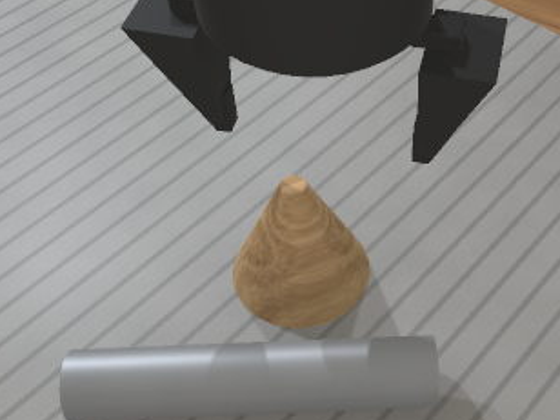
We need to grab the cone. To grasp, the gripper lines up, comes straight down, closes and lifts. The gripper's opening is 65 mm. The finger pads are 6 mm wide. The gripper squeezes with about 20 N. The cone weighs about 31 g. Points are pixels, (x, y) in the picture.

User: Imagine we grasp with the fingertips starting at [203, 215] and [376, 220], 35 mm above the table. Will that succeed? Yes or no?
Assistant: Yes
